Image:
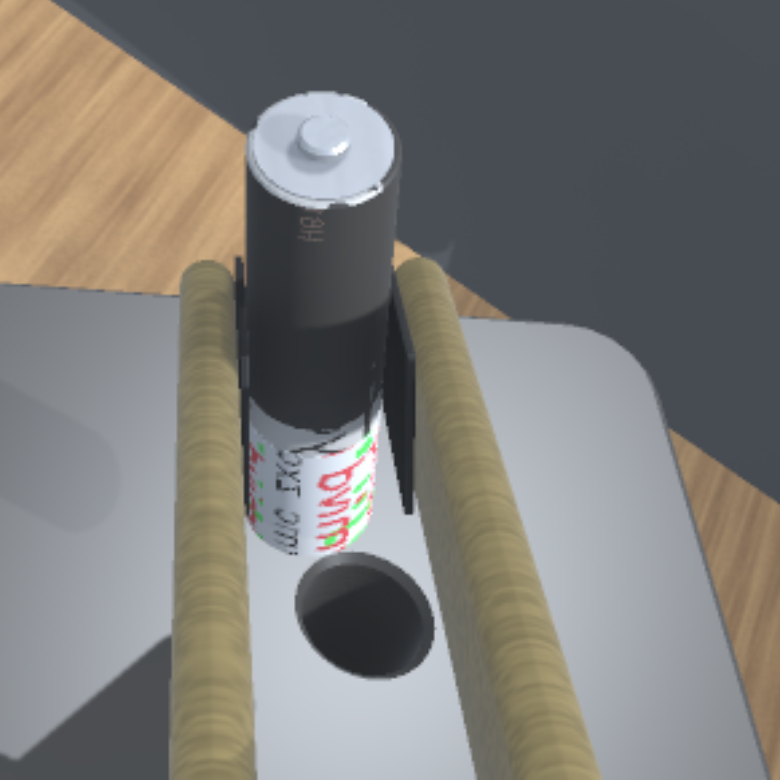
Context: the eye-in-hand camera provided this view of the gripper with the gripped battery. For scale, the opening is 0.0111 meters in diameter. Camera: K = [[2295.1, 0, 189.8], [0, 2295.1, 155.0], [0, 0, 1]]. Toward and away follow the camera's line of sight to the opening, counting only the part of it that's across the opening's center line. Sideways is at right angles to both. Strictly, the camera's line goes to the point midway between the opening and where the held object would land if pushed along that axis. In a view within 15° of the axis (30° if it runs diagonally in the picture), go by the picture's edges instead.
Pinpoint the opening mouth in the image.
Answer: (365, 614)
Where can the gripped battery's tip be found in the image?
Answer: (307, 503)
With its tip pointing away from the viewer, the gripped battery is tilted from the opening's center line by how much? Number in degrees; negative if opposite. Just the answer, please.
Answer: +8
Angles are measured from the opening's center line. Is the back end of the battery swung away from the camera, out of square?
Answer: No
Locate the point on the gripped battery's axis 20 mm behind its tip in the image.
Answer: (314, 357)
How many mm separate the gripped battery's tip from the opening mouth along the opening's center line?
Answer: 14.7 mm
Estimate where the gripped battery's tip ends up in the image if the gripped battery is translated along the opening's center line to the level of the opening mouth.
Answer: (260, 598)
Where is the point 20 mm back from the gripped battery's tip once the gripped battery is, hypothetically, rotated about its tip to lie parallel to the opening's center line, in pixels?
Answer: (381, 356)
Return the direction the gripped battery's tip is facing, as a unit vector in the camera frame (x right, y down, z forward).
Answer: [0.01, 0.66, 0.75]
